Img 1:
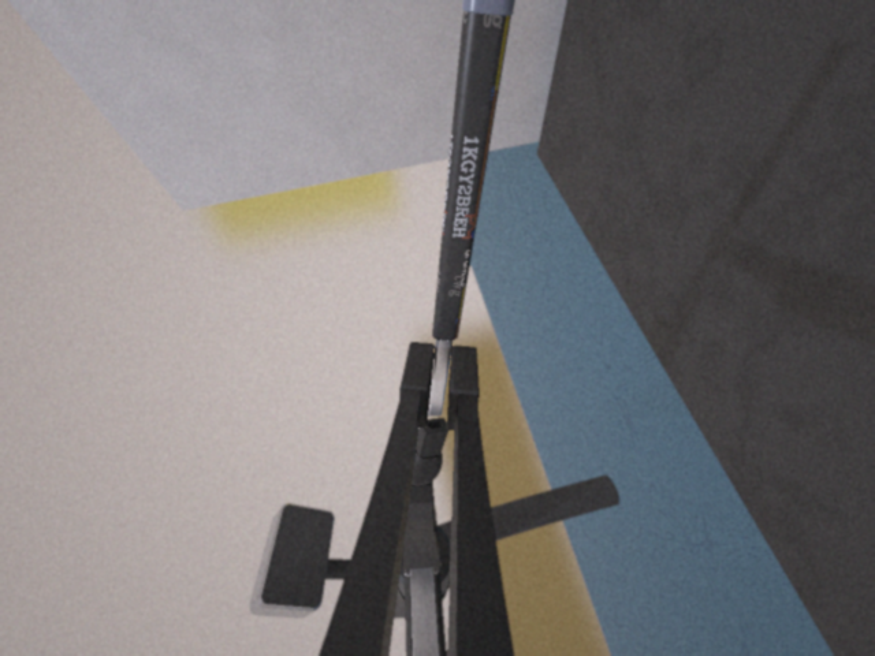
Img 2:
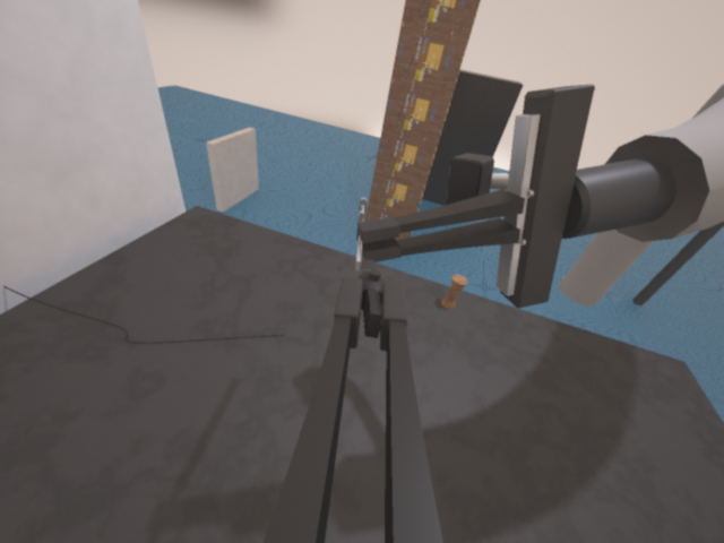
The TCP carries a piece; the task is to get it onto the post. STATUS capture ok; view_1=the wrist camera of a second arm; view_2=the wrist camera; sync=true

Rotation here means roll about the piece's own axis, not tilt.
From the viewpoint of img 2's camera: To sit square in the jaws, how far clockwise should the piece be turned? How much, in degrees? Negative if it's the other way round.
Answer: -8.9
